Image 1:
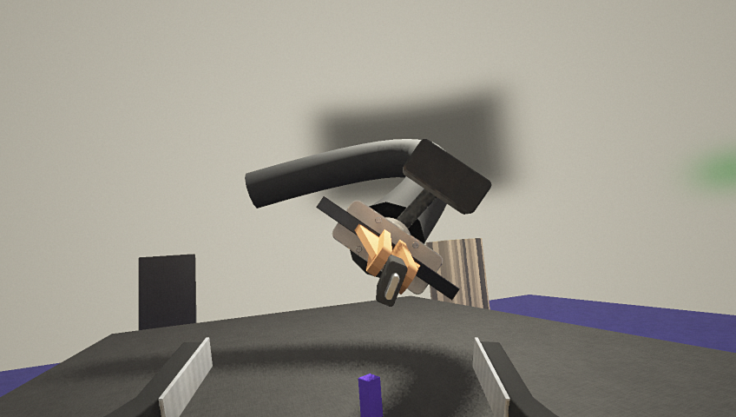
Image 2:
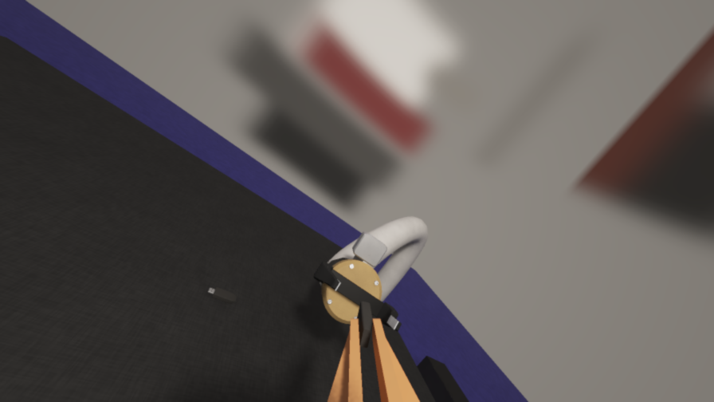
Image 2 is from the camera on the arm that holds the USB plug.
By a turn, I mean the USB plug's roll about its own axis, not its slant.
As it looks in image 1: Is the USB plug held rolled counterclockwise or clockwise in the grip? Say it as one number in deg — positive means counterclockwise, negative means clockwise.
12

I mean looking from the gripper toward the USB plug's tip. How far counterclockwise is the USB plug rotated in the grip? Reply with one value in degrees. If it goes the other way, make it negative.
-12

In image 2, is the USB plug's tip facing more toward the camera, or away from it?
away

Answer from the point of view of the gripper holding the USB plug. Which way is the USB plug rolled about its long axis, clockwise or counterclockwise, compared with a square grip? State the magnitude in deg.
clockwise, 12°
